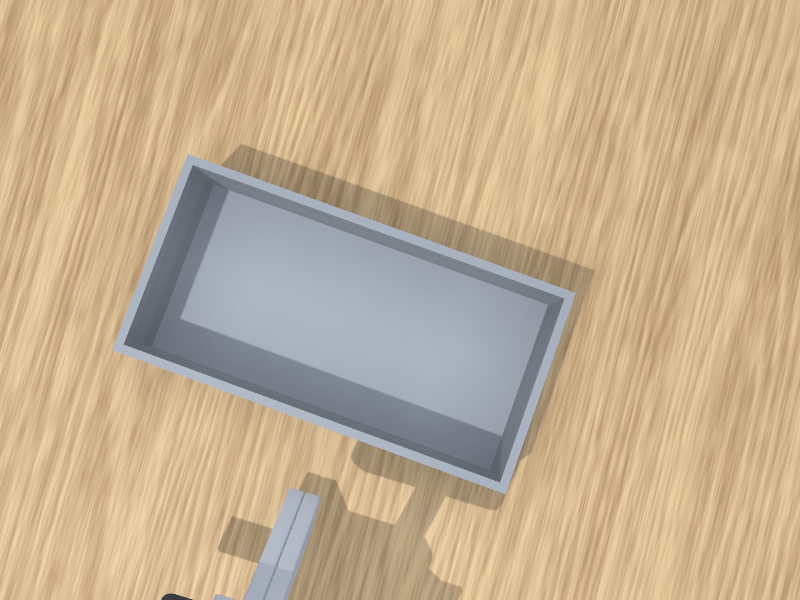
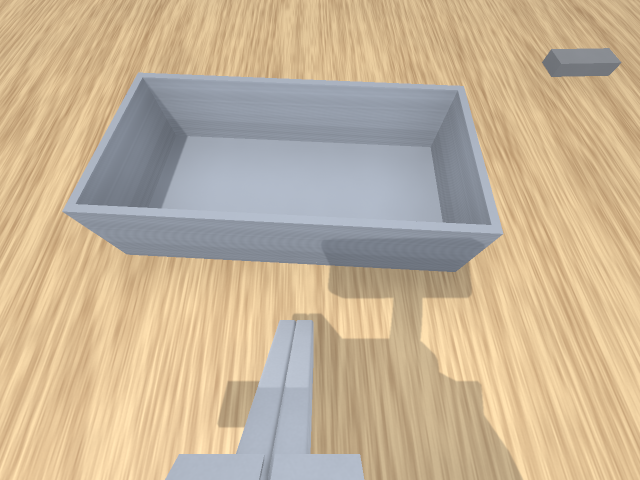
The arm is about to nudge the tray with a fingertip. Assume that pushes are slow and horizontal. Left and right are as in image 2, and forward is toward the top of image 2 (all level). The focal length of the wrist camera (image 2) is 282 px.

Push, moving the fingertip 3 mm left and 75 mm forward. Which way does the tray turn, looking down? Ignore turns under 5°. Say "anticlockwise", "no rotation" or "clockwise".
no rotation
